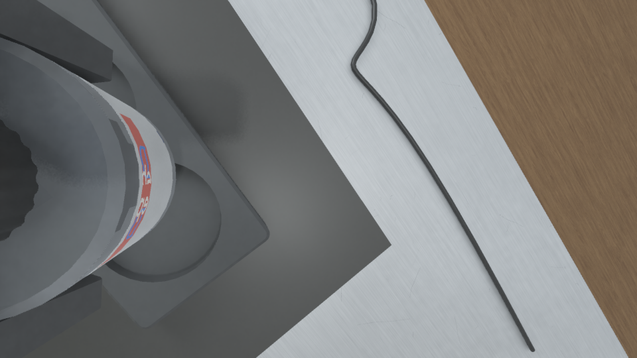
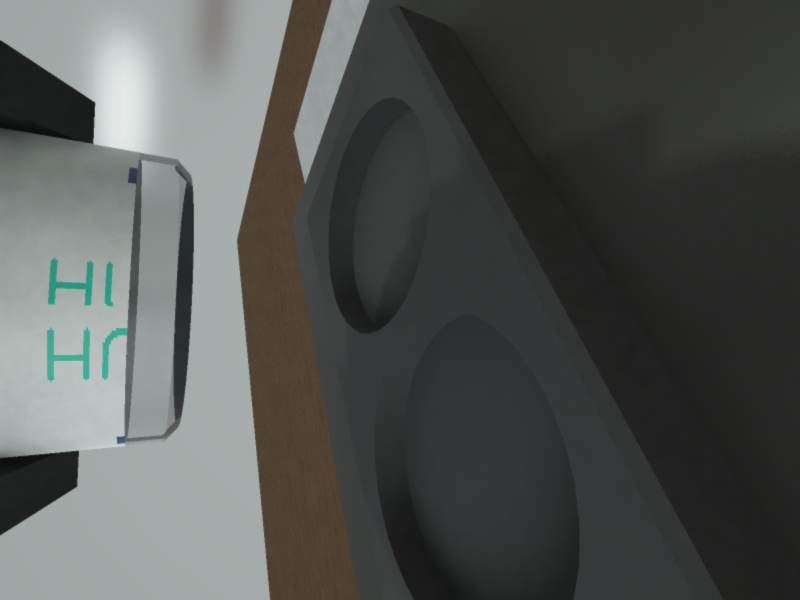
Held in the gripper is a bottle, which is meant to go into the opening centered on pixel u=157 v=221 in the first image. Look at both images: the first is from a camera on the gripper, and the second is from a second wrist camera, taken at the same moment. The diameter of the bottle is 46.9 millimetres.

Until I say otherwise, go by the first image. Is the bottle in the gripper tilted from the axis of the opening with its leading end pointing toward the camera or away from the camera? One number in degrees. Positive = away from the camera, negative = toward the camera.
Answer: 0.0
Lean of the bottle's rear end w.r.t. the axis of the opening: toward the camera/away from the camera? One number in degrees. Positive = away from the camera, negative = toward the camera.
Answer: 0.0
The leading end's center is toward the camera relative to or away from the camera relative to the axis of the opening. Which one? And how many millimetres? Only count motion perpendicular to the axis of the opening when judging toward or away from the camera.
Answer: 1.7 mm away
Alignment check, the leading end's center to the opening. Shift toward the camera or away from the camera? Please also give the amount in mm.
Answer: 1.7 mm toward
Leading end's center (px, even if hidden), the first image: (93, 175)
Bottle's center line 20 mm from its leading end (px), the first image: (53, 176)
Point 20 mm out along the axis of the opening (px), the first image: (143, 230)
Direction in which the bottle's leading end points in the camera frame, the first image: [-0.25, -0.04, 0.97]
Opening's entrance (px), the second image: (368, 219)
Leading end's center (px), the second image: (181, 300)
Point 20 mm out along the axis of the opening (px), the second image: (281, 206)
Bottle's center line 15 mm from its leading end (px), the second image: (76, 295)
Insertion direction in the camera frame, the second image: [0.87, 0.04, 0.48]
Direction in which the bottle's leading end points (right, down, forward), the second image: [0.87, 0.04, 0.48]
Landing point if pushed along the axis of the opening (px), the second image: (380, 307)
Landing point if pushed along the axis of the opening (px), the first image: (135, 174)
